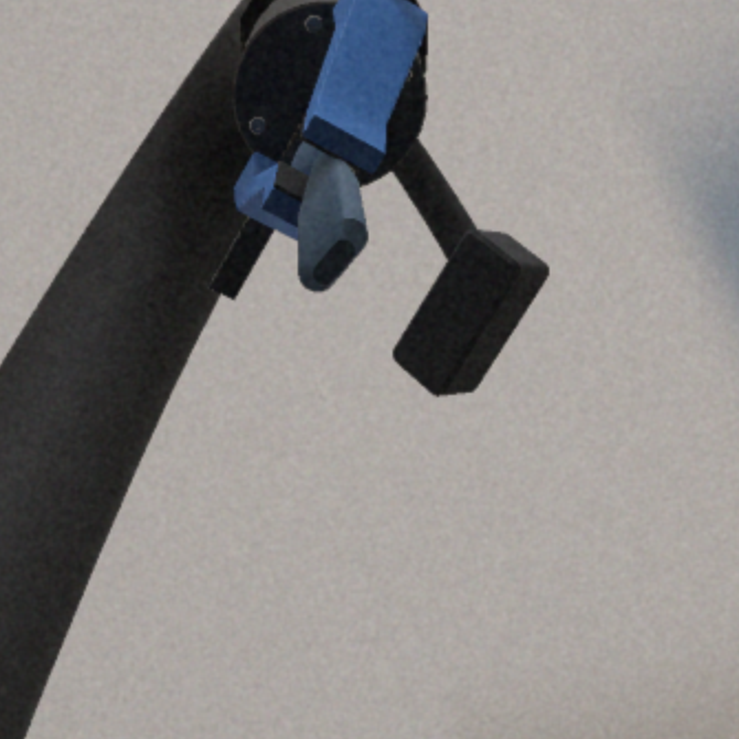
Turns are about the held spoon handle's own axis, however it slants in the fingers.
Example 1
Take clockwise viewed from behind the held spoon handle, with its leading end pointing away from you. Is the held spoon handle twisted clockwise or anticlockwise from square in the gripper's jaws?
Anticlockwise
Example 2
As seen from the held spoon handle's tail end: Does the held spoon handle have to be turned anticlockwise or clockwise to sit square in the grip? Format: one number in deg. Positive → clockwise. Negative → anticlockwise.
+10
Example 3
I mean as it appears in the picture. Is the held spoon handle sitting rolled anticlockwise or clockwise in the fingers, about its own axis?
Clockwise
